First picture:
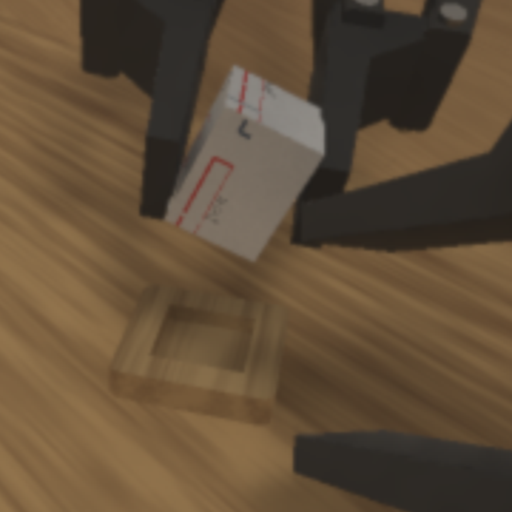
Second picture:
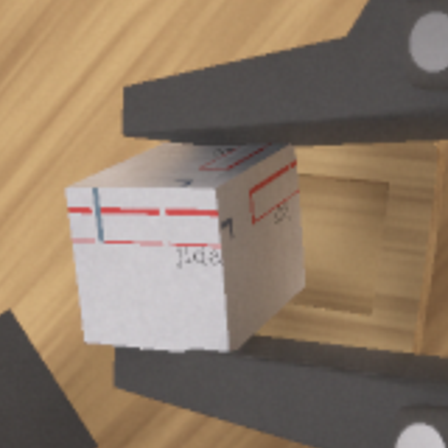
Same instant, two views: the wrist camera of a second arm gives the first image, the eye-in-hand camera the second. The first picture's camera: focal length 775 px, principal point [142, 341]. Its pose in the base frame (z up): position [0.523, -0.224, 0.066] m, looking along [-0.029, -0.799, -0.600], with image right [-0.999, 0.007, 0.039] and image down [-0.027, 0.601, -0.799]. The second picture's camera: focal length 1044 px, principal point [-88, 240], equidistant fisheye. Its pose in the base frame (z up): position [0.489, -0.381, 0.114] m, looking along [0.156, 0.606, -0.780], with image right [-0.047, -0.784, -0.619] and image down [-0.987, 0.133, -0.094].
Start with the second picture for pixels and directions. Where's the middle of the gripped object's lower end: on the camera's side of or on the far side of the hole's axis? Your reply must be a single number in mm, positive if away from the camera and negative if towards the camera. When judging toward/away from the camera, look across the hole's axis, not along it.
+2.3
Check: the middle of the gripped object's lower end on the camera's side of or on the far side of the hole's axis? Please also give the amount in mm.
Far side, 2.3 mm
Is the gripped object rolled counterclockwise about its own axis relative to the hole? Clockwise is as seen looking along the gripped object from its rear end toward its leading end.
Yes
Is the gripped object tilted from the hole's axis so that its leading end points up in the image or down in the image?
Up
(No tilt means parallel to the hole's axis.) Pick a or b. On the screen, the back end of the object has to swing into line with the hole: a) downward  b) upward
b
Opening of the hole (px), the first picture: [204, 336]
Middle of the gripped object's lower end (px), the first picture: [213, 216]
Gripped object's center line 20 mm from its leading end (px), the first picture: [273, 114]
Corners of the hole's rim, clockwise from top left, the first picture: [169, 303], [256, 318], [243, 372], [148, 355]
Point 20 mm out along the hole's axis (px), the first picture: [214, 244]
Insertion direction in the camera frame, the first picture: [-0.04, 0.80, 0.60]
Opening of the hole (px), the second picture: [318, 241]
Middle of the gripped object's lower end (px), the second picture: [234, 213]
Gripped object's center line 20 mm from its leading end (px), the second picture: [151, 266]
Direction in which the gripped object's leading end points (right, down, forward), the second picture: [0.64, -0.28, 0.71]
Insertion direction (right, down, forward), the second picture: [0.62, 0.09, 0.78]
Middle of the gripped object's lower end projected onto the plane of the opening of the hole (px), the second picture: [303, 236]
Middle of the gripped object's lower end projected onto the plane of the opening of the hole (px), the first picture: [200, 342]
